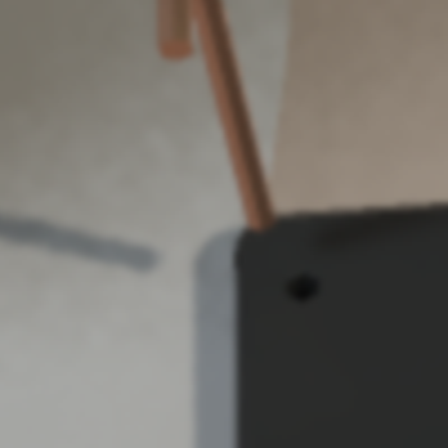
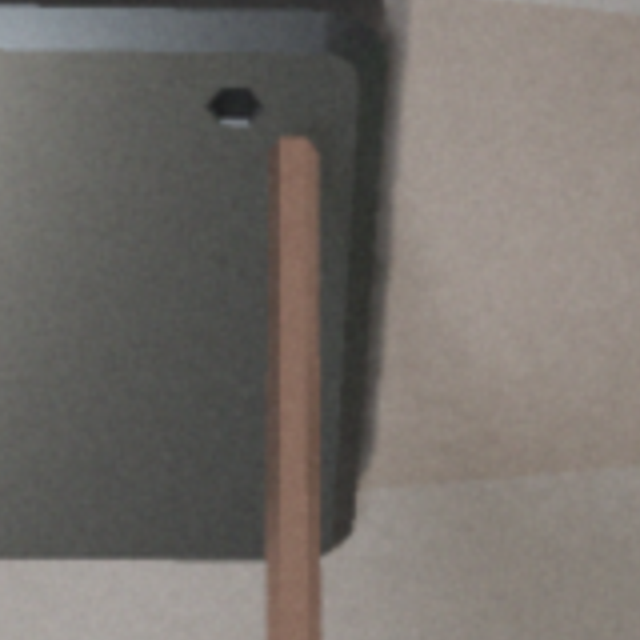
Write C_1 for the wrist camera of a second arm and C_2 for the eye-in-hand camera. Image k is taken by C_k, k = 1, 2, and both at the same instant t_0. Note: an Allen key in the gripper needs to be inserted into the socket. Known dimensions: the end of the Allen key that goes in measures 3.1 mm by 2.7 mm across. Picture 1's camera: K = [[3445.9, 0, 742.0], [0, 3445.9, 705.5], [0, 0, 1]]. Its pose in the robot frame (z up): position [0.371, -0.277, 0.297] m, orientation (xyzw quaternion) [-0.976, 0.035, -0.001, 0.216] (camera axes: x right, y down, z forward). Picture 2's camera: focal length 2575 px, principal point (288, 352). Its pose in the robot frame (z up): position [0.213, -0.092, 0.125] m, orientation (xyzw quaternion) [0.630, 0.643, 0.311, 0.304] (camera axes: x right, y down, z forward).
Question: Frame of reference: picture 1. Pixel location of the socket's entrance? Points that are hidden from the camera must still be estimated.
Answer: (302, 285)
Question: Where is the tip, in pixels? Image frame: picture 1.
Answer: (261, 219)
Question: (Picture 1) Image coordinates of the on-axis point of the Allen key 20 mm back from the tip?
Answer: (231, 99)
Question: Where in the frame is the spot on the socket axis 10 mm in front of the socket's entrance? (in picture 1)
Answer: (288, 230)
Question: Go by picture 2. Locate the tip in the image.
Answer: (292, 149)
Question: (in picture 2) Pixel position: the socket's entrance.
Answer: (234, 107)
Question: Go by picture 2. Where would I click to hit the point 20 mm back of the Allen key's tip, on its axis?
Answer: (293, 399)
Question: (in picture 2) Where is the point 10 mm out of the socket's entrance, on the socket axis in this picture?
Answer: (232, 220)
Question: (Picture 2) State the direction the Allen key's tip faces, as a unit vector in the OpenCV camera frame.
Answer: [0.00, -0.78, 0.62]
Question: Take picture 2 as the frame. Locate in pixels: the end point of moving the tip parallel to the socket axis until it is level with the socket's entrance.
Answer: (292, 75)
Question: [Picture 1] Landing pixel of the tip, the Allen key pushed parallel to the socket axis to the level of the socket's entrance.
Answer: (270, 255)
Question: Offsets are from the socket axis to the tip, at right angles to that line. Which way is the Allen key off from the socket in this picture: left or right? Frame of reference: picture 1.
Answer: left
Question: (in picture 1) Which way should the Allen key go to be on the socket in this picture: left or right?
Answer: right
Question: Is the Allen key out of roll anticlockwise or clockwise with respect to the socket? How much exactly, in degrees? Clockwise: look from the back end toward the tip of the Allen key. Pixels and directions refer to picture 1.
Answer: Hard to tell from this view: somewhere between 11° clockwise and 18° anticlockwise. I'd look again from closer, or from another side.
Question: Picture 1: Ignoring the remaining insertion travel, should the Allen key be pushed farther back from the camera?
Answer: No.
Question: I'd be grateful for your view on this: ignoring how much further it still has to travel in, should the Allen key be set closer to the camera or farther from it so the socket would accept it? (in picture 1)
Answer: closer
